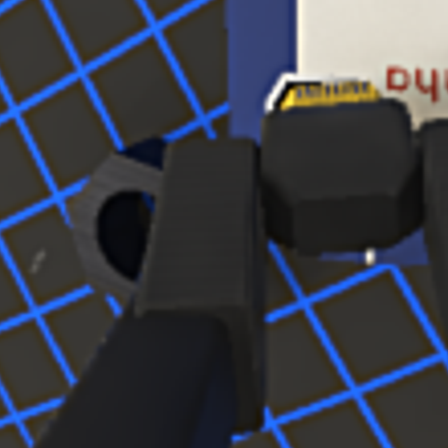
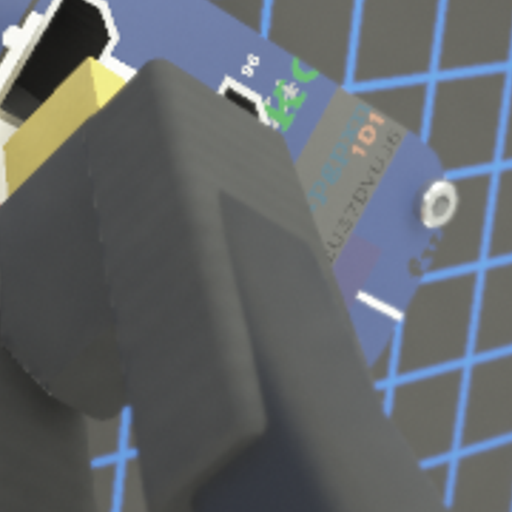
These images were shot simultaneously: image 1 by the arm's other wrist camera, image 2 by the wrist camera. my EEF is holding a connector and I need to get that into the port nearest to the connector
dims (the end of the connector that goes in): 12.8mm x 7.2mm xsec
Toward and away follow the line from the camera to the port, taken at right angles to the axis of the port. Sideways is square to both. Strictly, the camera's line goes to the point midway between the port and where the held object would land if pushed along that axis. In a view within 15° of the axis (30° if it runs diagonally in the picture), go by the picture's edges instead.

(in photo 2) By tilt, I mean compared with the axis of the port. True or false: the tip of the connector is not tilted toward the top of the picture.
False
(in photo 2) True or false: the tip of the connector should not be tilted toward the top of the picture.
True
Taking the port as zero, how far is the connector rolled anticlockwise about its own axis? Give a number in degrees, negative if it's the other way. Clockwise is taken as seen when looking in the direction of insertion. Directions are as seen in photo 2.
1
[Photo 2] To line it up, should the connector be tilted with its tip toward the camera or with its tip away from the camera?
Tilt it 10° with its tip toward the camera.
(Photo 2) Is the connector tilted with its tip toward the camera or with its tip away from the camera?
It's tilted 10° with its tip away from the camera.
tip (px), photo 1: [333, 110]
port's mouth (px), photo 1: [321, 111]
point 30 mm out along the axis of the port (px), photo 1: [201, 169]
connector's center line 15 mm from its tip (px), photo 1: [339, 163]
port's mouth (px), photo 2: [60, 63]
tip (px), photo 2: [74, 117]
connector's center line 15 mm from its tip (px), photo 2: [93, 232]
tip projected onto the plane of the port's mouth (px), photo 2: [51, 100]
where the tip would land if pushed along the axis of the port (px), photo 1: [347, 103]
